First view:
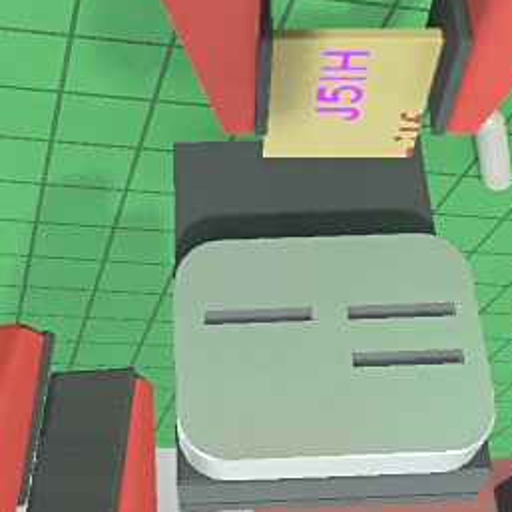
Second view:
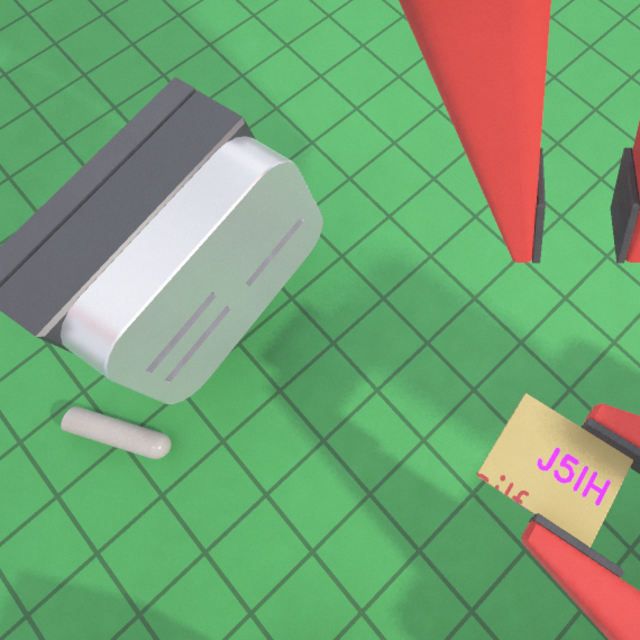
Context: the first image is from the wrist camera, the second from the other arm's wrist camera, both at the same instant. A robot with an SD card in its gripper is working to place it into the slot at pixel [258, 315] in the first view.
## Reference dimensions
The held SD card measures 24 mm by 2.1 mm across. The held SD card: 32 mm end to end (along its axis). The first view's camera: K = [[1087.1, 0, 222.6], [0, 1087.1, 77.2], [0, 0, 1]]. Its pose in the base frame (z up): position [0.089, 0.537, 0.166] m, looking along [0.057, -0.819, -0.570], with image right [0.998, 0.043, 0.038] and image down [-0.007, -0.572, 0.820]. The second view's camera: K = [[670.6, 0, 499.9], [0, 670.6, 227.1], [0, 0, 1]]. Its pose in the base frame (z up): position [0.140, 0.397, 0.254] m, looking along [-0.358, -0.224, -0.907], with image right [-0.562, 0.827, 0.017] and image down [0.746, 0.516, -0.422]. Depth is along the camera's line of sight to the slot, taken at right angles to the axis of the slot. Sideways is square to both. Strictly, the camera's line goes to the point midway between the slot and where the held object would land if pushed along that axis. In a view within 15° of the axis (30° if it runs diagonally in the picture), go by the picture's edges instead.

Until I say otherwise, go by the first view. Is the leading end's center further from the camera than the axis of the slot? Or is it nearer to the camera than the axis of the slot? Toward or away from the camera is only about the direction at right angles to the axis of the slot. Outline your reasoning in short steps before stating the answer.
The first view: leading end at (336, 152), slot at (258, 315)
The second view: leading end at (501, 433), slot at (275, 251)
Let g be the gap along the axis, d the offset away from the first view's camera, and s the offset to the right in the first view
s ≈ 11.2 mm
In the first view it looks 27.0 mm out along the axis: 0.38 g + 0.92 d - 0.05 s = 27.0
In the second view it looks 72.1 mm out along the axis: 0.89 g + 0.42 d - 0.16 s = 72.1
Solving: g = 85.6 mm, d = -5.4 mm
So: nearer
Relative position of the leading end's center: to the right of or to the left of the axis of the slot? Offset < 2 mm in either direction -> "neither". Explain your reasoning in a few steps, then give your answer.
Leading end at (336, 152), slot at (258, 315)
Gap along the axis ≈ 85.4 mm
Pushed straight in, it lands at (304, 345)
Its miss has a component of 48.9 px to the right
Scale that way ≈ 4.37 px/mm
Offset = 48.9 / 4.37 = 11.2 mm
So: right
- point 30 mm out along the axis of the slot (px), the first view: (262, 259)
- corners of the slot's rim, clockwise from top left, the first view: (203, 311), (312, 307), (313, 320), (204, 324)
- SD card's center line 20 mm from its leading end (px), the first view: (347, 82)
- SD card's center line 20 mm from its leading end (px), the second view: (569, 477)
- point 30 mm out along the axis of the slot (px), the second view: (356, 302)
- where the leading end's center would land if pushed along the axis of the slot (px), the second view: (245, 268)
